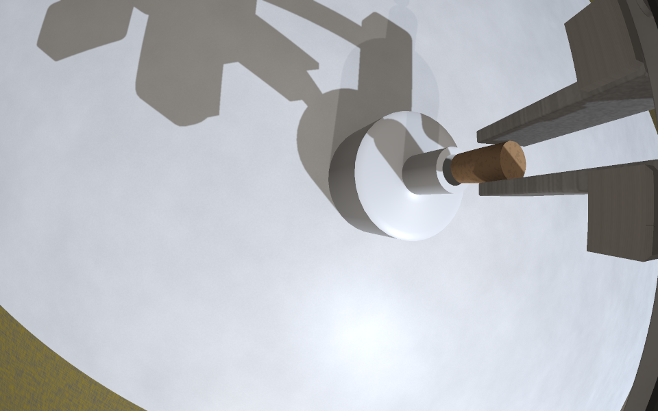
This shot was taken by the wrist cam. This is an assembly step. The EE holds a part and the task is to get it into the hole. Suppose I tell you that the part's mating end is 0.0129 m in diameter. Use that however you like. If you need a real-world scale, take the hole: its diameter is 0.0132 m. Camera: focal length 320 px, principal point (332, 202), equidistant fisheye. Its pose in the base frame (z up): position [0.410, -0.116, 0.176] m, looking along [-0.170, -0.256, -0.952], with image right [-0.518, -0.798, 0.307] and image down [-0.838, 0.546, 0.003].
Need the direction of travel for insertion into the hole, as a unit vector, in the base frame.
[0.00, 0.00, -1.00]
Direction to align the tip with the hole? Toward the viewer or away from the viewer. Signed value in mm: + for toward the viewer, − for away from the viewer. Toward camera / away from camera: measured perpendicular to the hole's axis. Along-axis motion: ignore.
-3.5
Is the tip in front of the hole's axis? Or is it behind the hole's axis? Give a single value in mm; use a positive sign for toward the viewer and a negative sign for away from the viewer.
3.5
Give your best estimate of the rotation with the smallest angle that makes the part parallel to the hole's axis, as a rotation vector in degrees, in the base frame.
[0, 0, 0]
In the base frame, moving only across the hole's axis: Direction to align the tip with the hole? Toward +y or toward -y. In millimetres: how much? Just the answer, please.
3.1 mm -y
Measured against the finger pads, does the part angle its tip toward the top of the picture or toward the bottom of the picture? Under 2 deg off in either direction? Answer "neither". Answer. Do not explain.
neither
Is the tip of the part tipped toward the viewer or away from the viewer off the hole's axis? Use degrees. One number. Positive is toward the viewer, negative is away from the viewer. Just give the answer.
0
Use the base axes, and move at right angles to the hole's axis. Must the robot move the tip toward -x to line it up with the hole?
Yes
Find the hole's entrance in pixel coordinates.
(454, 169)
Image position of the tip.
(462, 168)
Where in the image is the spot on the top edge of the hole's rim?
(452, 154)
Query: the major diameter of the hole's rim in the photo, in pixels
31
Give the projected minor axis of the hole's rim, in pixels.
23
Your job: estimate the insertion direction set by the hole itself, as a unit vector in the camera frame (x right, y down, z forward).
[-0.31, 0.00, 0.95]
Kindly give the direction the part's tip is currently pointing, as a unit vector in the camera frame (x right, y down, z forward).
[-0.31, 0.00, 0.95]
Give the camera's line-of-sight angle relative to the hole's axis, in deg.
40
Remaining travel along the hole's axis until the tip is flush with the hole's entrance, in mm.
8.9 mm
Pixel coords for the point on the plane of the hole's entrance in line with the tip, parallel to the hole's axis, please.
(448, 170)
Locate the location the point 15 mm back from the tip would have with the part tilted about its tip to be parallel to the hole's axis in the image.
(489, 164)
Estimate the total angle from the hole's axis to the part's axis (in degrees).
0
